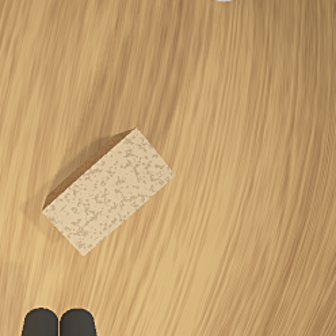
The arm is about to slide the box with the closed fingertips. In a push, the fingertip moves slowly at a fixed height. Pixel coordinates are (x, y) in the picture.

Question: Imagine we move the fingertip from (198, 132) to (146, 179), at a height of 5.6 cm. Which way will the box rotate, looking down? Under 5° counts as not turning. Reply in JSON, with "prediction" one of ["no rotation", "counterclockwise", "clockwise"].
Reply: {"prediction": "clockwise"}
